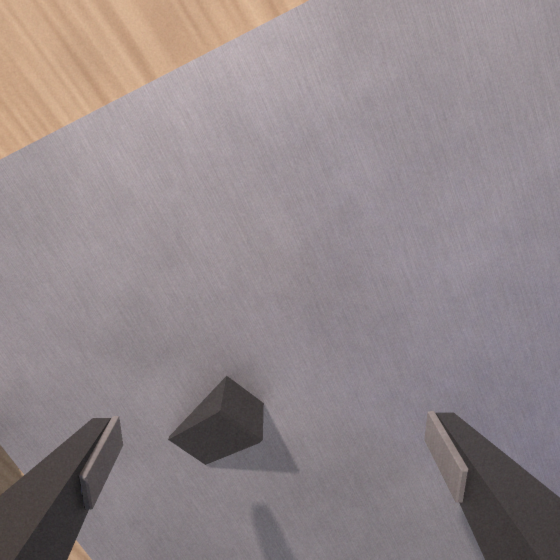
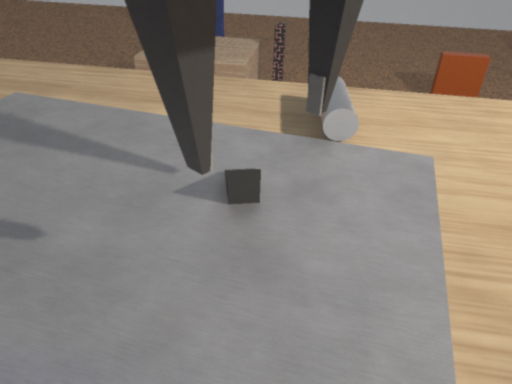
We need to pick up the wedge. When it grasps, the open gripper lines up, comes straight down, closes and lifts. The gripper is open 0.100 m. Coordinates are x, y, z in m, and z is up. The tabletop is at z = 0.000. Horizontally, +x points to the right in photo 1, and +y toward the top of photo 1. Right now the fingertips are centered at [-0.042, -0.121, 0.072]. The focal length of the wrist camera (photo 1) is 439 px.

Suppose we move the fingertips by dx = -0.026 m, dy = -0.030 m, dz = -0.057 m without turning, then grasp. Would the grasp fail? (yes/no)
yes

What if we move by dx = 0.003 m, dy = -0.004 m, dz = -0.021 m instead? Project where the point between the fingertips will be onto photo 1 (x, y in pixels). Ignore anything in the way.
[281, 402]

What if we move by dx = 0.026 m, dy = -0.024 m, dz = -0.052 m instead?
[329, 399]

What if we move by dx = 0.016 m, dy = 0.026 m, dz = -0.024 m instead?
[317, 325]

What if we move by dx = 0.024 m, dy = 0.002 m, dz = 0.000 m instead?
[348, 421]

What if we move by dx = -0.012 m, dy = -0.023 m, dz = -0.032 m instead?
[244, 425]

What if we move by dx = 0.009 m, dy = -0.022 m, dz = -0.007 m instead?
[299, 467]

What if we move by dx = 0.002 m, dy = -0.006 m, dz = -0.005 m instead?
[280, 433]
